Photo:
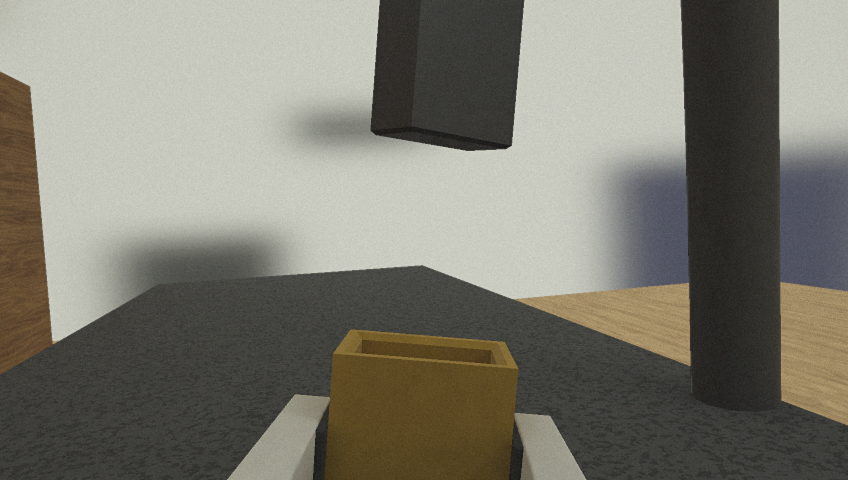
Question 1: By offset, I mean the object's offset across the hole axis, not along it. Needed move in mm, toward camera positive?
3.8 mm

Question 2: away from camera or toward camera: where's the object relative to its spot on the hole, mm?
away from camera, 3.8 mm

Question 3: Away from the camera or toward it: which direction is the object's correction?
Toward the camera.
